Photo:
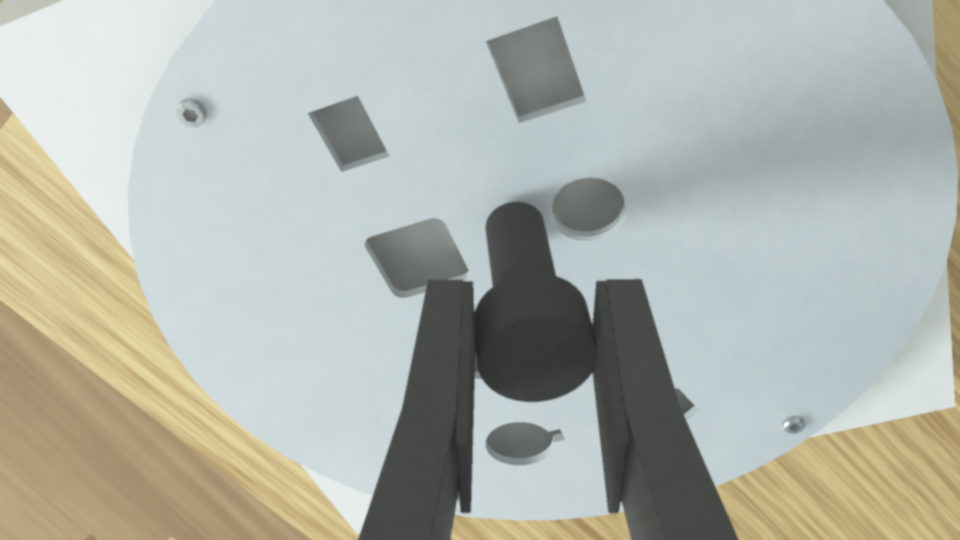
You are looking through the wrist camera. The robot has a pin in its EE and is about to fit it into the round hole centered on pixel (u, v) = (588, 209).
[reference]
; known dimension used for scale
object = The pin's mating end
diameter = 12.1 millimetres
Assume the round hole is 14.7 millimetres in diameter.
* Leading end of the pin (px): [514, 226]
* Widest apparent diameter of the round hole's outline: 73 px
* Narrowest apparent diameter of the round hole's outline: 58 px
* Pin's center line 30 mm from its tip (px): [531, 323]
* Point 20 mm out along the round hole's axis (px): [597, 274]
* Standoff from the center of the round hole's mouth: 1.9 mm
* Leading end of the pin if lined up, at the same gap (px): [589, 215]
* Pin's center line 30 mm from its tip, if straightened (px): [517, 329]
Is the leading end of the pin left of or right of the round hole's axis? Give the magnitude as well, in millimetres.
Left, 15.1 mm
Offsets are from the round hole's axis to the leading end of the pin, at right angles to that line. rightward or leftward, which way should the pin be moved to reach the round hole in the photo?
rightward
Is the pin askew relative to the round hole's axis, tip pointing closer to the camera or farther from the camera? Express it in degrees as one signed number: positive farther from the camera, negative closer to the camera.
+2
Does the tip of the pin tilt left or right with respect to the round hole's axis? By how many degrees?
Left, 5°
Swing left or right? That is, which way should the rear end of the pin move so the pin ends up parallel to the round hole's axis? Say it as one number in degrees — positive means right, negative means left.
-5
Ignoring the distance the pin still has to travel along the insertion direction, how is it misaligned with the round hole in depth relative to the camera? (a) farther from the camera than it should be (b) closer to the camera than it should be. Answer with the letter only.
a
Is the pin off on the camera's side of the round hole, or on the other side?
the other side
